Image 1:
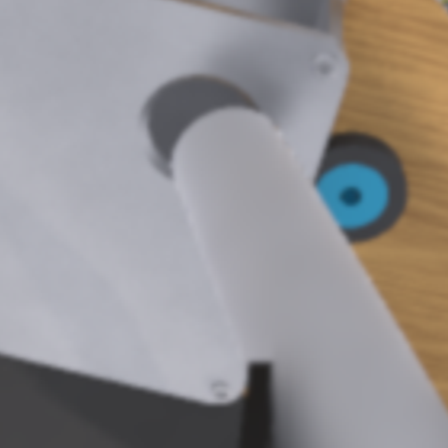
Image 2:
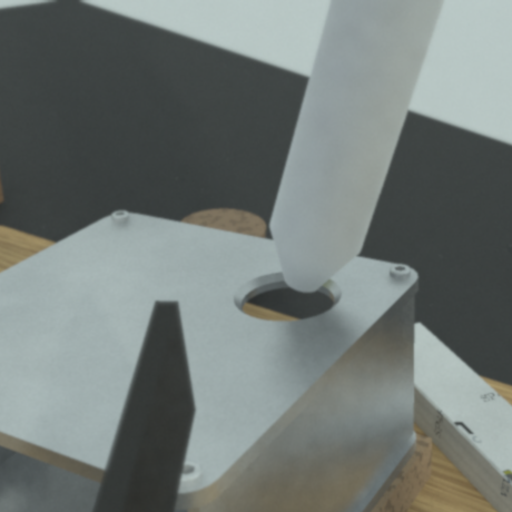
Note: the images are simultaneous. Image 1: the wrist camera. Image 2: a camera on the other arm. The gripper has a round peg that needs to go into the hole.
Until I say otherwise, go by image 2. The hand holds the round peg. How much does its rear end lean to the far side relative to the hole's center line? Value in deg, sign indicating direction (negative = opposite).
-5

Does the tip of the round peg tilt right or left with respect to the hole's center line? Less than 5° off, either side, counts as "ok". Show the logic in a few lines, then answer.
Tip at (301, 282)
50 mm back along its center line: (355, 104)
If it were straight, that would be at (290, 93)
The difference has a component of 63.3 px right
At about 4.24 px/mm, that's 63.3 / 4.24 = 14.9 mm
Its rear end leans asin(14.9 / 50) = 17° that way, so its tip points left
Final answer: Left

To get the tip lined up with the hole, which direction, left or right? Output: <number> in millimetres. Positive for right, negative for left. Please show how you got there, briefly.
Tip at (301, 282), hole at (287, 295)
Gap along the axis ≈ 3.0 mm
Pushed straight in, it lands at (301, 292)
Its miss has a component of 14.6 px right
Scale that way ≈ 3.8 px/mm
Offset = 14.6 / 3.8 = 3.8 mm
Final answer: -3.8

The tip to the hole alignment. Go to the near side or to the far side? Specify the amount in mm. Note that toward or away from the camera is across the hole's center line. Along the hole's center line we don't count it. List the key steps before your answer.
Image 2: tip at (301, 282), hole at (287, 295)
Image 1: tip at (214, 131), hole at (201, 133)
Let g be the gap along the axis, d the offset away from image 2's camera, and s the offset to the right in image 2
s ≈ 3.8 mm
In image 2 it looks 3.0 mm out along the axis: 0.89 g + 0.46 d = 3.0
In image 1 it looks -1.1 mm out along the axis: 0.47 g - 0.75 d - 0.47 s = -1.1
Solving: g = 2.9 mm, d = 0.9 mm
Final answer: Near side, 0.9 mm

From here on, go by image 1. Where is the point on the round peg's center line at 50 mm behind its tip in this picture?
(274, 254)

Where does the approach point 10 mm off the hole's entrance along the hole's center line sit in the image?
(195, 154)

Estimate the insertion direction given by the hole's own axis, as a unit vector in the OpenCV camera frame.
[0.06, -0.65, 0.76]

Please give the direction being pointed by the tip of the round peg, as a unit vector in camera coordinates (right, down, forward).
[-0.25, -0.62, 0.75]

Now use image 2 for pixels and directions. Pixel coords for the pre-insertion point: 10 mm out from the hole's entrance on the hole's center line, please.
(285, 260)

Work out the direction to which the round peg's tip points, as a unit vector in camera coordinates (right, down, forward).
[-0.26, 0.82, 0.51]

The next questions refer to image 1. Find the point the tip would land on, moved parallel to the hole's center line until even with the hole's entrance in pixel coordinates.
(216, 125)
